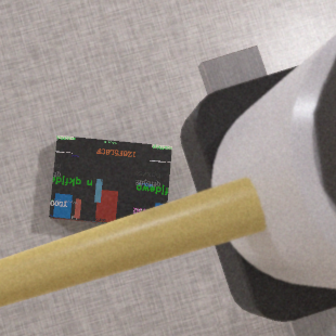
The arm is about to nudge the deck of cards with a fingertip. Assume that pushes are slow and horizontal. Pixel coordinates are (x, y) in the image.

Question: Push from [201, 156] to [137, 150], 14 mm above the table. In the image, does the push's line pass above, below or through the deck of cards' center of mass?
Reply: Above it

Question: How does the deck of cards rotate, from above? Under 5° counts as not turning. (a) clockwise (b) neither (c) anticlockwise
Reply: c
